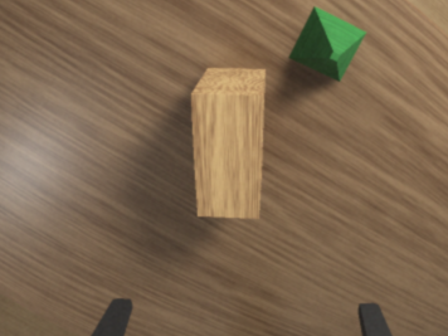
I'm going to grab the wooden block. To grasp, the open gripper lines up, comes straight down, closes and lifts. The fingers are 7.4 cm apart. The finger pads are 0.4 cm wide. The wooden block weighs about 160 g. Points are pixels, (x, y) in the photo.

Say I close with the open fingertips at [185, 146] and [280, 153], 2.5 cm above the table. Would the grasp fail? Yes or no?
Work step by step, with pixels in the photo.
Way in: clear.
The fingers overlap it by 4.2 cm from their tips.
Width at the pads: 4.4 cm
Once gripped, the pads press on it head-on.
Weight: about 160 g
Center of mass: [232, 140], 1.2 cm horizontally from the middle of where it's gripped
The pads can hold that.
Answer: No
